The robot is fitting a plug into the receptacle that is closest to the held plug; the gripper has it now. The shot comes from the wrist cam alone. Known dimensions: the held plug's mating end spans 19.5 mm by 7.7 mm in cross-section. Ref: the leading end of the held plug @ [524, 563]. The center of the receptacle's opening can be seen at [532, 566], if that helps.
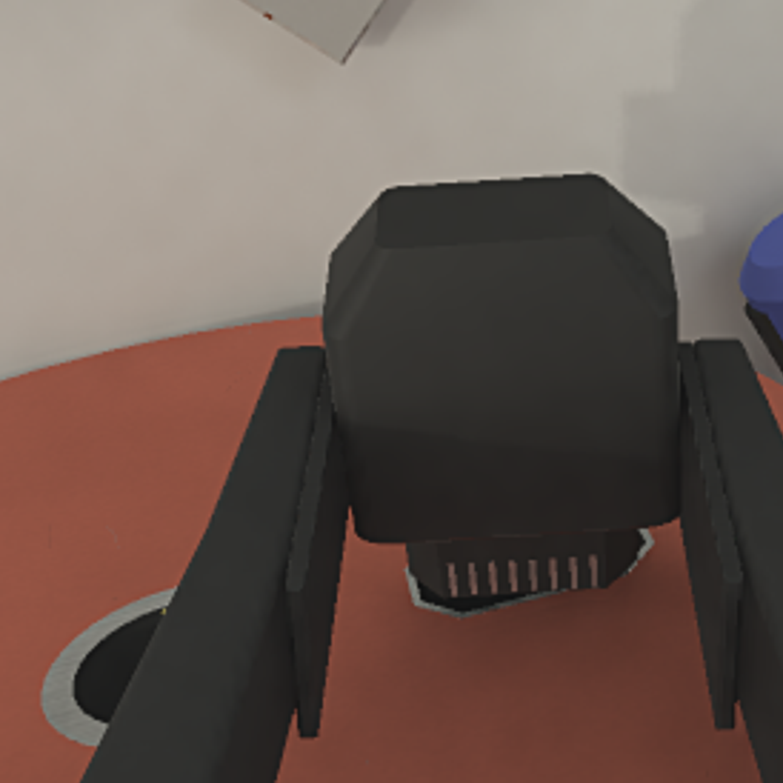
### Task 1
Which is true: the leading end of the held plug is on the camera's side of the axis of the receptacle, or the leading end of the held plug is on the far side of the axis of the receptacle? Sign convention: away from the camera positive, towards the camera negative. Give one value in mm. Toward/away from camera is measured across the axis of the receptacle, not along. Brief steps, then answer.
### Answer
Tip at [524, 563], receptacle at [532, 566]
Gap along the axis ≈ 2.5 mm
Pushed straight in, it lands at [528, 587]
Its miss has a component of 19.0 px towards the camera
Scale that way ≈ 6.42 px/mm
Offset = 19.0 / 6.42 = 3.0 mm
Final answer: -3.0
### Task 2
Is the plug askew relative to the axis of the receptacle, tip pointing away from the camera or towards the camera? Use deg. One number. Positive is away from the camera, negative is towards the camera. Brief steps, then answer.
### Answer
If it were straight, the plug would be seen about 57° from end-on
It's seen about 47° from end-on
Its rear end leans 57 - 47 = 10° towards the camera, so its tip points away from the camera
Final answer: 10
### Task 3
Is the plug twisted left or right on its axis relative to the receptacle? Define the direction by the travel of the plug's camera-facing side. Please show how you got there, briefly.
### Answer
Across its tip, its midline runs from [410, 570] to [638, 555]
Matched to the receptacle, that would run from [411, 586] to [634, 540]
So it's rolled about 12° left
Final answer: left
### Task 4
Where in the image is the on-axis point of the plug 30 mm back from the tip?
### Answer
[497, 269]
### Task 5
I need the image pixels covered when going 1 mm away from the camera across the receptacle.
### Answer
6.3
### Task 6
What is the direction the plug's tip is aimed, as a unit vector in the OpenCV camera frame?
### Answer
[0.06, 0.82, 0.57]
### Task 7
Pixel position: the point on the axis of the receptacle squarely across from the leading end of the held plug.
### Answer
[527, 543]
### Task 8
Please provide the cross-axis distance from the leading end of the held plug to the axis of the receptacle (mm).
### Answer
3.0 mm
